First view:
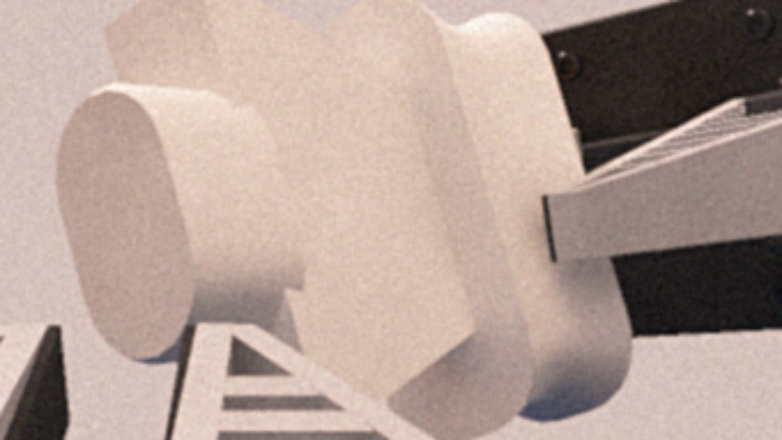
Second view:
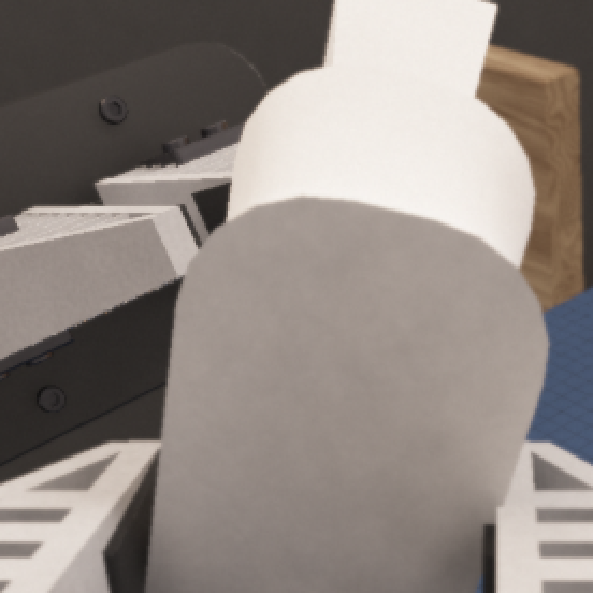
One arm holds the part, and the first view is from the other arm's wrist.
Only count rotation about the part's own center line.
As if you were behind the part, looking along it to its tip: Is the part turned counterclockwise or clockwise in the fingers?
Clockwise
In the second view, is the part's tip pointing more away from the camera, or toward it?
Away
